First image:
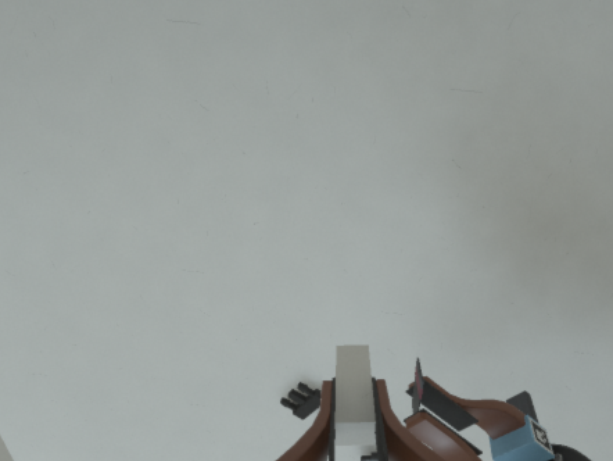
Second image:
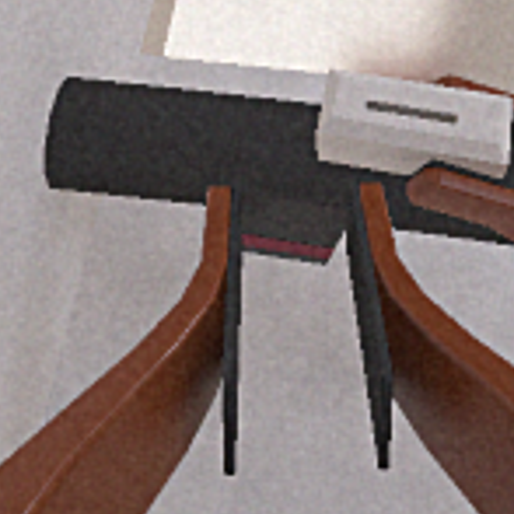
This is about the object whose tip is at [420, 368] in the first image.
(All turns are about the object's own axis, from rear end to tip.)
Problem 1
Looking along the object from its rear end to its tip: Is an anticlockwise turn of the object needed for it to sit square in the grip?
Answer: Yes
